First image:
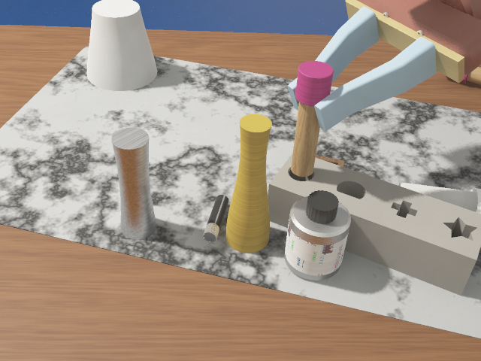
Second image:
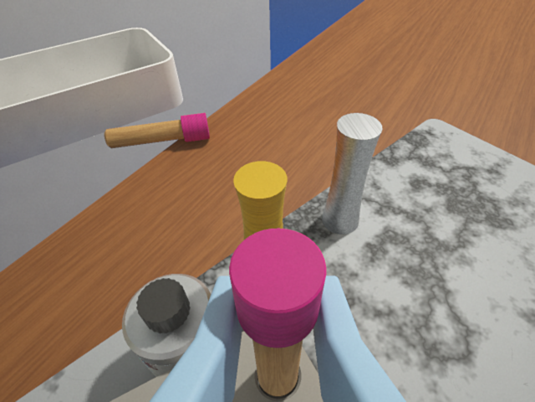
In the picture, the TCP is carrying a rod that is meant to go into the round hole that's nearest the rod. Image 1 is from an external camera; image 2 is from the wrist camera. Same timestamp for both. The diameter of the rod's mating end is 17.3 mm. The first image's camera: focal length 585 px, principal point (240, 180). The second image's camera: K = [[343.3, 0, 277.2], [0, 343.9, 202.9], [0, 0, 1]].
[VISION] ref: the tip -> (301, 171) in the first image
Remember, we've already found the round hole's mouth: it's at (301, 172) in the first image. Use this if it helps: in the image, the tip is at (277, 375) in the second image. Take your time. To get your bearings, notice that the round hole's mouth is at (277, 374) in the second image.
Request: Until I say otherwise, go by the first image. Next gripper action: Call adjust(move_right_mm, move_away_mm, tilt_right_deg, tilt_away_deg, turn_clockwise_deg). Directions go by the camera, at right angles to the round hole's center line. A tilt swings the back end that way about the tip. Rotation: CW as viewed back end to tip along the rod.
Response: adjust(-0.4, -0.2, 0, 0, 0)
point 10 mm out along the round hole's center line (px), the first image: (302, 162)
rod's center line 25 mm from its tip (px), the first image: (305, 145)
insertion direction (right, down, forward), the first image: [-0.04, 0.77, 0.64]
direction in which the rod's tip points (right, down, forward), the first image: [-0.04, 0.77, 0.64]
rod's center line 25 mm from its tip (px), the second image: (277, 355)
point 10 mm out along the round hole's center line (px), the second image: (277, 367)
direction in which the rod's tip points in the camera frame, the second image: [0.00, 0.67, 0.74]
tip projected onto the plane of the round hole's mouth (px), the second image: (277, 375)
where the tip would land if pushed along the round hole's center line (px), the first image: (301, 172)
